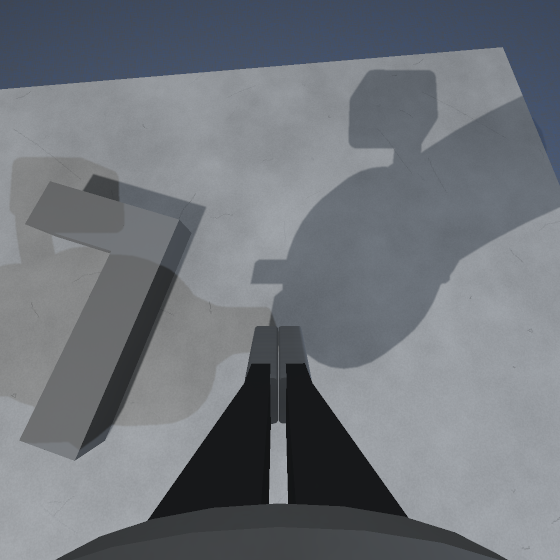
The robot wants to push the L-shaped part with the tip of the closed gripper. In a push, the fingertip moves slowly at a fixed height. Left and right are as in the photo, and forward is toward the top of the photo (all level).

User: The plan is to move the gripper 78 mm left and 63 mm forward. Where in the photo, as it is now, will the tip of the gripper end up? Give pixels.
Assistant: (128, 220)

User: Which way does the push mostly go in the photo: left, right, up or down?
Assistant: left

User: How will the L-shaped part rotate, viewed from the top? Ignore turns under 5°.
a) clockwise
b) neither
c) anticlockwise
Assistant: c

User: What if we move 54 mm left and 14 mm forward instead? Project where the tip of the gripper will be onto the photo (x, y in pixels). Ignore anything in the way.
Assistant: (165, 314)
